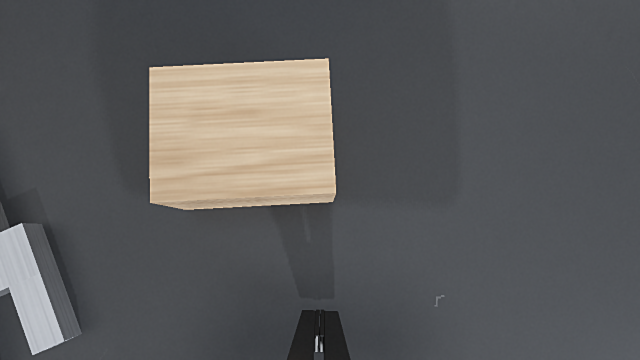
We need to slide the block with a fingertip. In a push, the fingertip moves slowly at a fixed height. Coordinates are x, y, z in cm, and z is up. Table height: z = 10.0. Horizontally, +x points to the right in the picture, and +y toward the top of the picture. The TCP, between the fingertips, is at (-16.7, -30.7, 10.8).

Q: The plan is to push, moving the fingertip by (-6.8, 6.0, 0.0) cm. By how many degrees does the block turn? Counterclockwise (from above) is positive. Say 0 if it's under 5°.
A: -23
